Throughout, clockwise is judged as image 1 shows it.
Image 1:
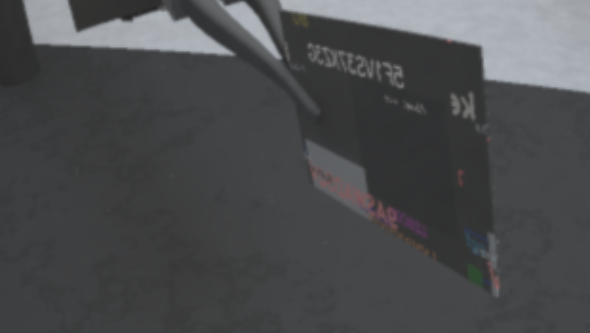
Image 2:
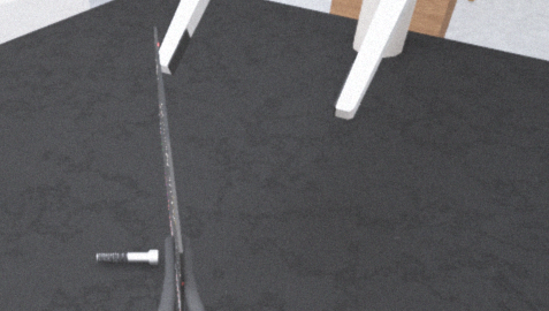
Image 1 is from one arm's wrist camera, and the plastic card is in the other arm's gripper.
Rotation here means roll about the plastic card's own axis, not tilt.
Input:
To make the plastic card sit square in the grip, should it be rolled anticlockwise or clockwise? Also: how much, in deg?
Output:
2.4 degrees anticlockwise
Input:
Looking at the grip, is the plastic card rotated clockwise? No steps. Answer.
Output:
yes
